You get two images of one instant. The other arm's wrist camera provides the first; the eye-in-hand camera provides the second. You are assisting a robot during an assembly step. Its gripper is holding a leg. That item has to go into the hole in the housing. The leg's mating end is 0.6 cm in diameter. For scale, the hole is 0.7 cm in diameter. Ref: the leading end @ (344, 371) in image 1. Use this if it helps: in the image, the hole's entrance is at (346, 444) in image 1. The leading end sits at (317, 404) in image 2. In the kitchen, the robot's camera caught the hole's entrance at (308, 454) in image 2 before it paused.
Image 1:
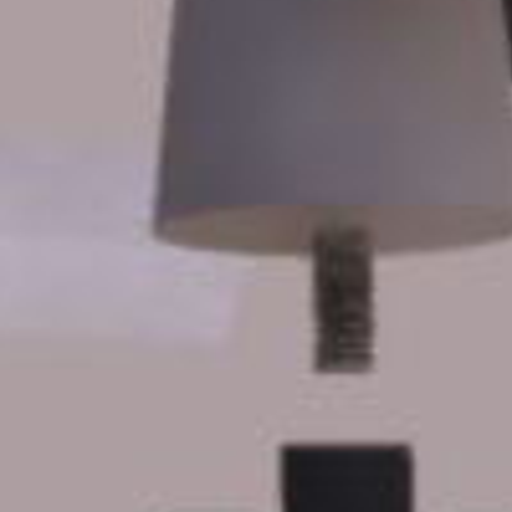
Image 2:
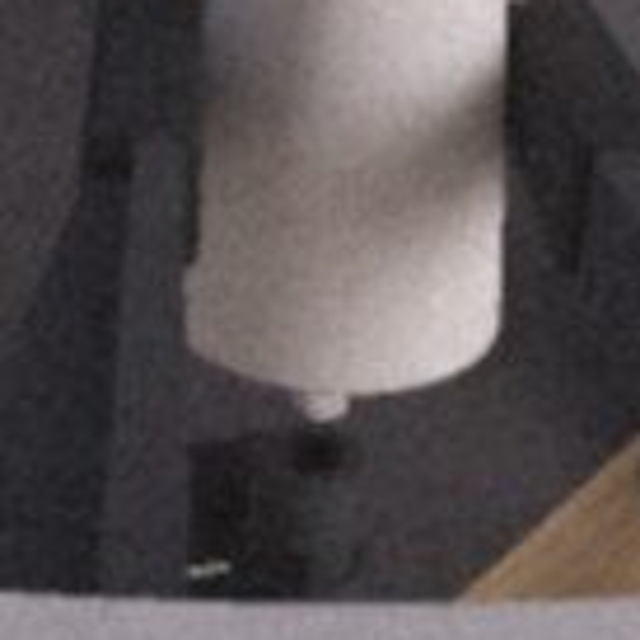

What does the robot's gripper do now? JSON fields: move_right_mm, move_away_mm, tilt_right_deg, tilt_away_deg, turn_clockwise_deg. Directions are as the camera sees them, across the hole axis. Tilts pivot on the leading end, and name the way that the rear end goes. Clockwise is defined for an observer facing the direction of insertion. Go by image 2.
{"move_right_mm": -0.5, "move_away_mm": -0.1, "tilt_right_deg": 0, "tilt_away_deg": 0, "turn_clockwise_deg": 0}
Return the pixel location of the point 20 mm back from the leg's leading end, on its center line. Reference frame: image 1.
(340, 145)
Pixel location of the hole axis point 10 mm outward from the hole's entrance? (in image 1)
(345, 329)
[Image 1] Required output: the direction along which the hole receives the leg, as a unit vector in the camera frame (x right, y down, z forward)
[0.00, 0.99, -0.14]
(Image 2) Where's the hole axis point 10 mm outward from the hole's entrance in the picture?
(316, 374)
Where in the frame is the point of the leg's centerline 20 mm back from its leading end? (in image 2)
(335, 233)
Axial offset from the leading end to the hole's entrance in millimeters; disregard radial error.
6.4 mm
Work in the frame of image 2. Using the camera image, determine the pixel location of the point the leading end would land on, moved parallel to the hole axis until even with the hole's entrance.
(312, 454)
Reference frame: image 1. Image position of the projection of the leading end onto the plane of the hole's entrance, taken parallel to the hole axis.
(345, 444)
